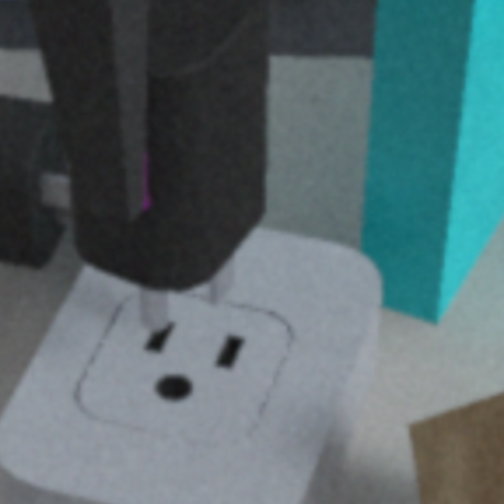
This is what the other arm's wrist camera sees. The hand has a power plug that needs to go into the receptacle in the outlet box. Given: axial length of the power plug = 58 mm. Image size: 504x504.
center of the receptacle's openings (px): [185, 364]
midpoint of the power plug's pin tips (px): [173, 301]
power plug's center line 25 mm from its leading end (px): [169, 183]
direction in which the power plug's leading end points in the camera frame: [0.03, 0.68, 0.73]
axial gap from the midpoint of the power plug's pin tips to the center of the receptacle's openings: 14.0 mm
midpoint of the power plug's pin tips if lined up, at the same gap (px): [183, 303]
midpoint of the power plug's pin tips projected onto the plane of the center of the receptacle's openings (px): [175, 361]

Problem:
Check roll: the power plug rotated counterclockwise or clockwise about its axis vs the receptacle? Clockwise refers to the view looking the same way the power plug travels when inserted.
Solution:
clockwise

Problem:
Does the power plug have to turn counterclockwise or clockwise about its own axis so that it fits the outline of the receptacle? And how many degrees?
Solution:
11 deg counterclockwise
